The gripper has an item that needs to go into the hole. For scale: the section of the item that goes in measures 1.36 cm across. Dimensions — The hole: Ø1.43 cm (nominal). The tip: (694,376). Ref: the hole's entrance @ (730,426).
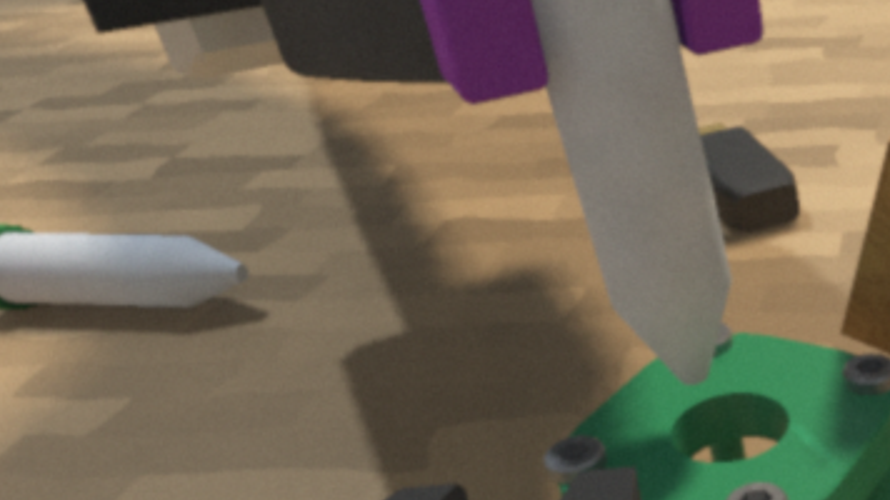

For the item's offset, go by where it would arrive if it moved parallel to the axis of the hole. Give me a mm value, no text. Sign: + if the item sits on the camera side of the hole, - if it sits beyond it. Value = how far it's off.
-2.2
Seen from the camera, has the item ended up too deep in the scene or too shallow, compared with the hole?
Too deep
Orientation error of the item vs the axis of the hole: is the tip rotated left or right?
right
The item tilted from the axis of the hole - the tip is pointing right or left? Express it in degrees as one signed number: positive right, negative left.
2.7
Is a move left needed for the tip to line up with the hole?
no
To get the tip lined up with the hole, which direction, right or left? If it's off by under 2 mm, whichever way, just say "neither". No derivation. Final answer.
right
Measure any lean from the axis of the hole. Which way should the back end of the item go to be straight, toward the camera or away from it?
Away from the camera, by 1.8°.
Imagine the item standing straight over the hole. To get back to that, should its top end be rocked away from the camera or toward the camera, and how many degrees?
Away from the camera, 1.8 degrees.
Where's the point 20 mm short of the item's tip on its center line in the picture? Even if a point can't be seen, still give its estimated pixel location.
(654,226)
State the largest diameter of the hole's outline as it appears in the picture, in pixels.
120
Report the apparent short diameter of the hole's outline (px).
68
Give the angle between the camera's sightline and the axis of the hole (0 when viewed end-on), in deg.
55.0
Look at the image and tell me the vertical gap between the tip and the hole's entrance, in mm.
6.4
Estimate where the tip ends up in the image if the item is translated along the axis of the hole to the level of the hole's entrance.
(703,420)
